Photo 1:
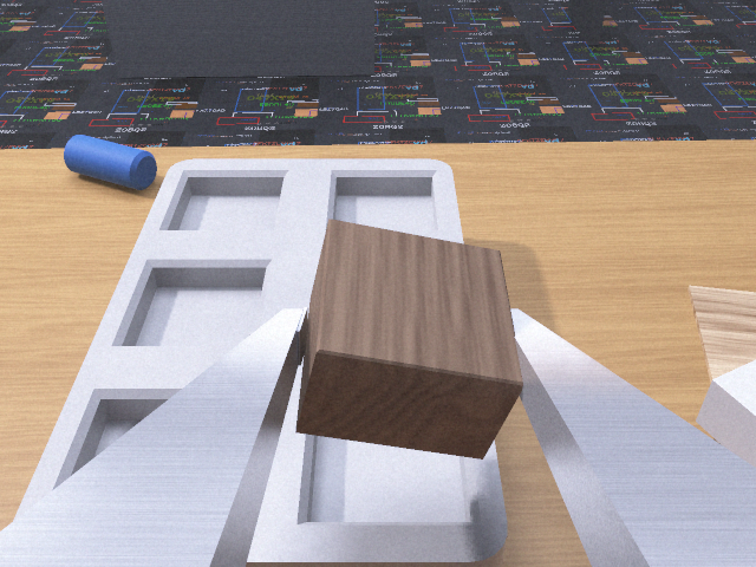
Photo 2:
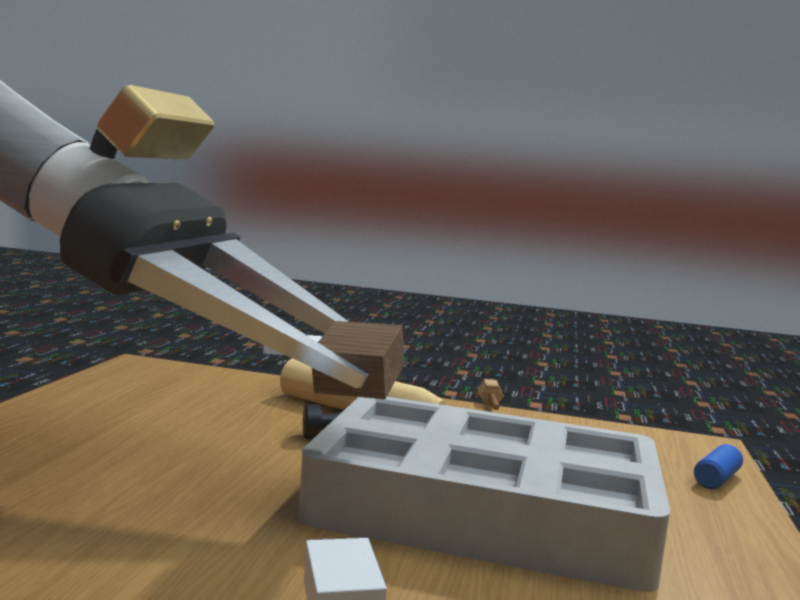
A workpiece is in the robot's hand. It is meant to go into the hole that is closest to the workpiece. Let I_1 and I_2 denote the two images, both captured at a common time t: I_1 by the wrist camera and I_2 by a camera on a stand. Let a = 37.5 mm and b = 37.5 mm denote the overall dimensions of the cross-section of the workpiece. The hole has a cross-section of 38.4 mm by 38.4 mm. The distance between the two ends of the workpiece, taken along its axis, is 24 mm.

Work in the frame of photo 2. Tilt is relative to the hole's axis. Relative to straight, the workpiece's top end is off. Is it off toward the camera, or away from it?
toward
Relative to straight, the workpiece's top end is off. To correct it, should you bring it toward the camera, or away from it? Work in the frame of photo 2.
away
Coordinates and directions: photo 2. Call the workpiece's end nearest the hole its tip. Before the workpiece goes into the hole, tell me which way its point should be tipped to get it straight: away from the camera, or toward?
Toward
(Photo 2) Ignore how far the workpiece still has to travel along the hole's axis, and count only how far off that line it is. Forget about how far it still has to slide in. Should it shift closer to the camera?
Yes
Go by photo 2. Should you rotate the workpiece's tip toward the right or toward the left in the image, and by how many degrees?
Toward the left, 7°
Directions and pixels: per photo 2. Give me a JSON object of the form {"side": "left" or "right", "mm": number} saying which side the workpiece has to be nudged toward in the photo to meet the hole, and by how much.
{"side": "right", "mm": 7.4}
